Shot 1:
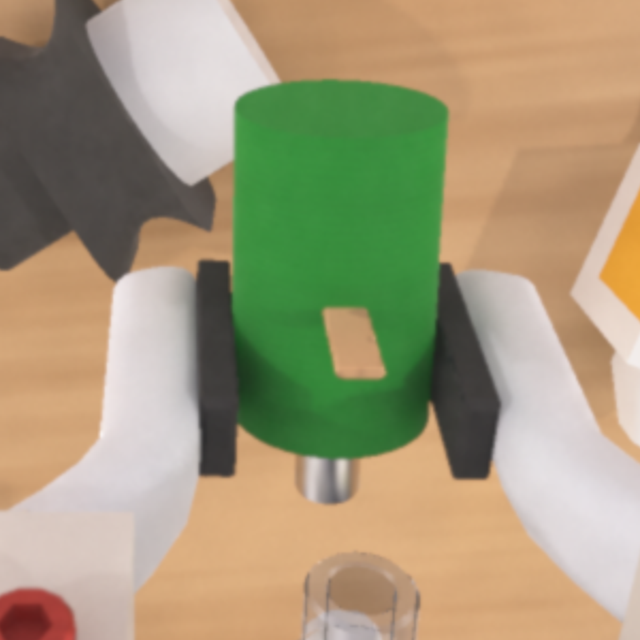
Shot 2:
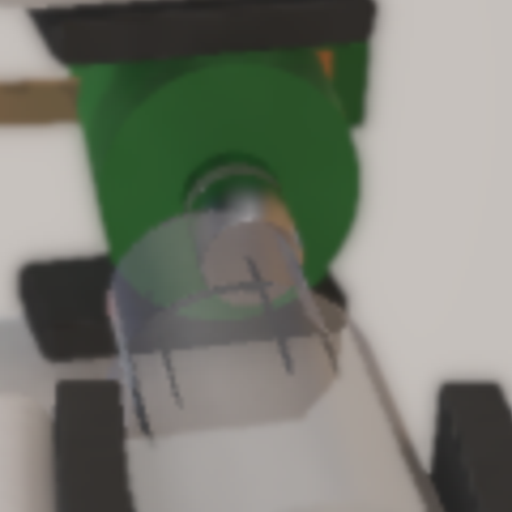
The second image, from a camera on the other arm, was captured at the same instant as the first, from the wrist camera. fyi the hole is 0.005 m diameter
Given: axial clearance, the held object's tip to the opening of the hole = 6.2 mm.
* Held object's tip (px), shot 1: x=326, y=485
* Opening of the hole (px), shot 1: x=362, y=587
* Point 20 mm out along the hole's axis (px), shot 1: x=379, y=346
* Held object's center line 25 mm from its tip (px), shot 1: x=338, y=167
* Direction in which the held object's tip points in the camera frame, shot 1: [0.00, 0.96, 0.29]
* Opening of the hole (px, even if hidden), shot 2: x=203, y=290
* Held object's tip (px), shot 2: x=252, y=263
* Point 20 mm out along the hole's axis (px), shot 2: x=136, y=83
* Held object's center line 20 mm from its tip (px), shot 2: x=192, y=77
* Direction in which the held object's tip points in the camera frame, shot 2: [0.06, 0.44, -0.90]
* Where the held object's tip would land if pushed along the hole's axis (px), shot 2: x=279, y=336
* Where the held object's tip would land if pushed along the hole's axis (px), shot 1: x=322, y=554
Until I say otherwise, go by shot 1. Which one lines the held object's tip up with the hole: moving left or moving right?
Right
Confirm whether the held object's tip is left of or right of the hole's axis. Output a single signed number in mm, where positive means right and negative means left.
-3.1
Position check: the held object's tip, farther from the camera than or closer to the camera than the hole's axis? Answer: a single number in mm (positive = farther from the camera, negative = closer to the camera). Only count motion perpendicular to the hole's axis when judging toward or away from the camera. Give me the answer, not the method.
+3.0
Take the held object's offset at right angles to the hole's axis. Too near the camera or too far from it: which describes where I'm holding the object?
Too far from it.
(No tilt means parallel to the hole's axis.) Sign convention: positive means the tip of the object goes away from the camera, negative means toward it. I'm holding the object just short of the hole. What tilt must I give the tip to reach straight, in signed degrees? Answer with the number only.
2
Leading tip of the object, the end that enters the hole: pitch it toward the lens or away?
Away
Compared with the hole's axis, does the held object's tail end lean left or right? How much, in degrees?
Left, 1°
